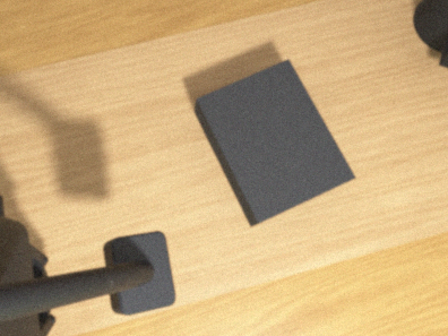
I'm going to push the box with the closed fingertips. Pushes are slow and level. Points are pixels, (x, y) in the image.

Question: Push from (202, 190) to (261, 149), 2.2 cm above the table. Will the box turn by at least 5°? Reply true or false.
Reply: false
